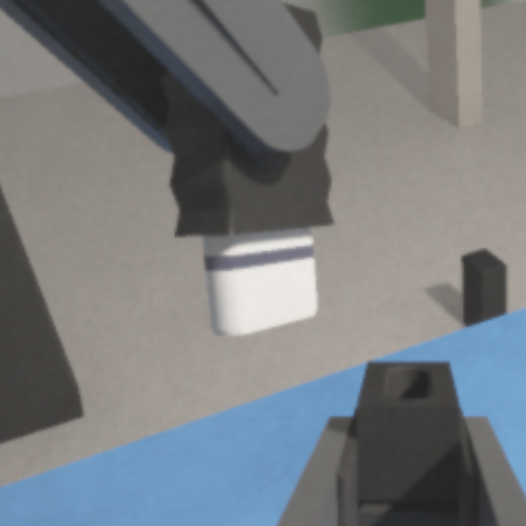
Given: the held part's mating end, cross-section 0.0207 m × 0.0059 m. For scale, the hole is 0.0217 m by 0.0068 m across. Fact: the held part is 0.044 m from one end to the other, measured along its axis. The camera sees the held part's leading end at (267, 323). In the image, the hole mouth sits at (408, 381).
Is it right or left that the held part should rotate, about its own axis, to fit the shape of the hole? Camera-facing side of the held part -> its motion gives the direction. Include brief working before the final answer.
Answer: Across its tip, its midline runs from (252, 322) to (282, 324)
Matched to the hole, that would run from (248, 324) to (286, 322)
So it's rolled about 29° left
Answer: right
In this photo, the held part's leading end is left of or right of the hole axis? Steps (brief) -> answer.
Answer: Tip at (267, 323), hole at (408, 381)
Gap along the axis ≈ 11.9 mm
Pushed straight in, it lands at (269, 402)
Its miss has a component of 138.3 px left
Scale that way ≈ 6.41 px/mm
Offset = 138.3 / 6.41 = 21.6 mm
Answer: left
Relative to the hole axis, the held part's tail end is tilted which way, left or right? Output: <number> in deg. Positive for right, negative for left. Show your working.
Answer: Tip at (267, 323)
20 mm back along its center line: (256, 184)
If it were straight, that would be at (263, 184)
The difference has a component of 7.2 px left
At about 7.15 px/mm, that's 7.2 / 7.15 = 1.0 mm
Its tail end leans asin(1.0 / 20) = 3° that way, so its tip points right
Answer: -3
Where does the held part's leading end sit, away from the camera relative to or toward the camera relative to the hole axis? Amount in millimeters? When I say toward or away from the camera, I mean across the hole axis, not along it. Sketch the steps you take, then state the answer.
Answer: Tip at (267, 323), hole at (408, 381)
Gap along the axis ≈ 11.9 mm
Pushed straight in, it lands at (269, 402)
Its miss has a component of 18.4 px toward the camera
Scale that way ≈ 1.62 px/mm
Offset = 18.4 / 1.62 = 11.4 mm
Answer: 11.4 mm toward
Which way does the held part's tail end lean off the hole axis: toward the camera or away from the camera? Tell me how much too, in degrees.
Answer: 0°
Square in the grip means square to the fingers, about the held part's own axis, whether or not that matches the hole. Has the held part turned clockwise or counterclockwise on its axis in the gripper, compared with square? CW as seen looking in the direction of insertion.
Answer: counterclockwise
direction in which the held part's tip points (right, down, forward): [0.05, 0.99, 0.15]
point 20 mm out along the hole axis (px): (408, 260)
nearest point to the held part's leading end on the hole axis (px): (408, 309)
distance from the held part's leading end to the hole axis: 24.4 mm
